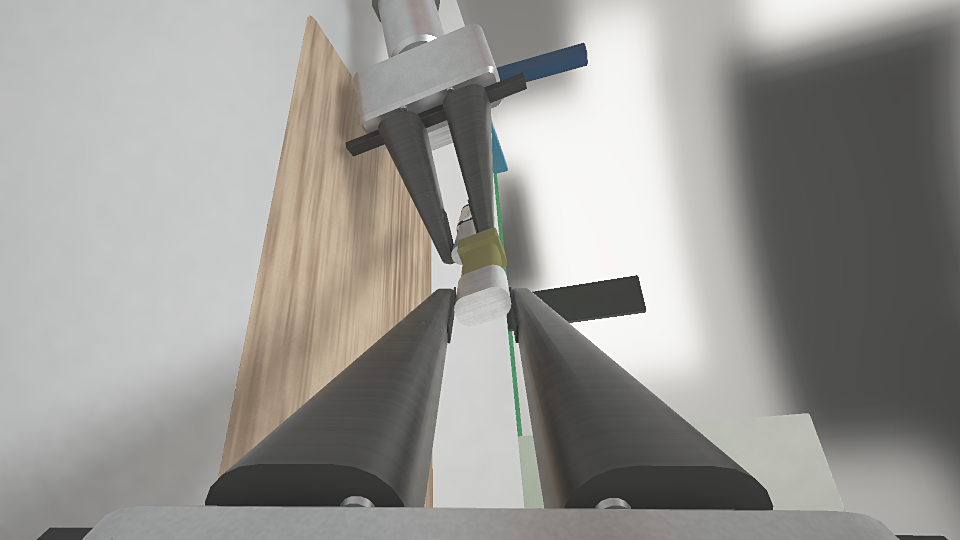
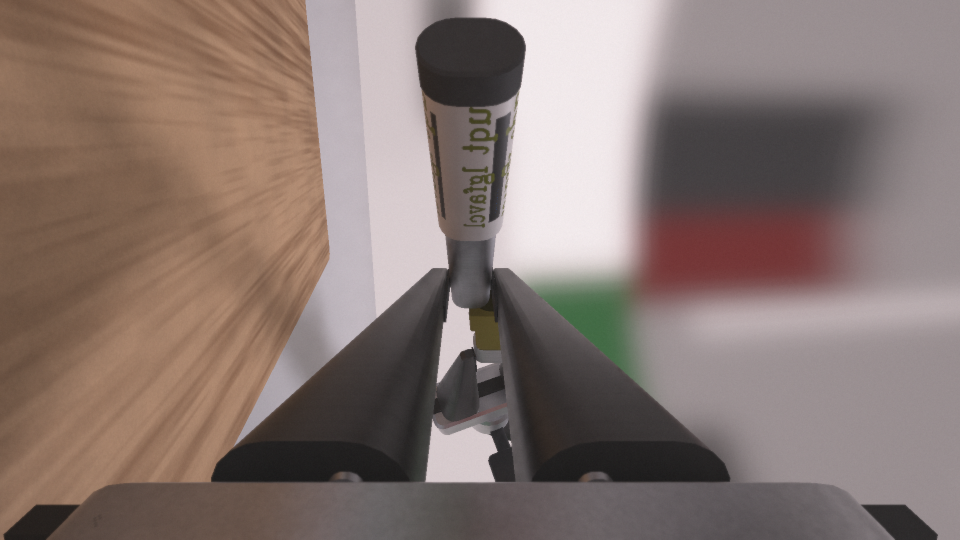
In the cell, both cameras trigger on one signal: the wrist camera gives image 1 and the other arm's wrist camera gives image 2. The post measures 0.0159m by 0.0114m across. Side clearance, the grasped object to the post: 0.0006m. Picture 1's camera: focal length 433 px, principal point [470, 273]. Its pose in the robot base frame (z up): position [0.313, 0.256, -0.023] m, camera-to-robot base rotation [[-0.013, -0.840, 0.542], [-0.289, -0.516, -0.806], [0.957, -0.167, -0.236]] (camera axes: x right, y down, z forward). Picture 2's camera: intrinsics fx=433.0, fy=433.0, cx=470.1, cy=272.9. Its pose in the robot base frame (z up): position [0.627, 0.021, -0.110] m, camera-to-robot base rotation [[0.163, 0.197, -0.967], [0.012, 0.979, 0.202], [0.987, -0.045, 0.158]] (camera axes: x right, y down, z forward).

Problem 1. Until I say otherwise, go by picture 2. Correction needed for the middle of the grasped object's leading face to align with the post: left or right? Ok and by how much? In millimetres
Left, 10.3 mm
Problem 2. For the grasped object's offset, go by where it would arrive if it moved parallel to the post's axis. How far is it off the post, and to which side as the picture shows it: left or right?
10.3 mm to the right
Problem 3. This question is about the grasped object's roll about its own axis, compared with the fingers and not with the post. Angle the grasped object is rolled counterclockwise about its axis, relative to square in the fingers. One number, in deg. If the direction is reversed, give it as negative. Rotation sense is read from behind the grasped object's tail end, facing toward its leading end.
20
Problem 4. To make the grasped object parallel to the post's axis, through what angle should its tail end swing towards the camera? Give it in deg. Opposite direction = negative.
-1
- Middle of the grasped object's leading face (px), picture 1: [482, 247]
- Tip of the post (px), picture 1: [465, 254]
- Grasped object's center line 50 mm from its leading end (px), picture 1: [482, 276]
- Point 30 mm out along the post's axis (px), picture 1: [461, 271]
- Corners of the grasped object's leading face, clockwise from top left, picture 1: [458, 240], [495, 226], [506, 255], [469, 268]
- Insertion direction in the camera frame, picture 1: [0.04, -0.34, 0.94]
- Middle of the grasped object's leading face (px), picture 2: [495, 297]
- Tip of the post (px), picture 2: [470, 295]
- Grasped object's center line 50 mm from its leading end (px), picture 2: [492, 334]
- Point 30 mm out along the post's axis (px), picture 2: [470, 318]
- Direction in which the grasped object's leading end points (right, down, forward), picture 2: [-0.03, -0.44, -0.90]
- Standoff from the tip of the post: 0.6 mm
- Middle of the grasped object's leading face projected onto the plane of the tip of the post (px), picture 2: [495, 296]
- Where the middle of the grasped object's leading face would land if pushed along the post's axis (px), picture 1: [482, 247]
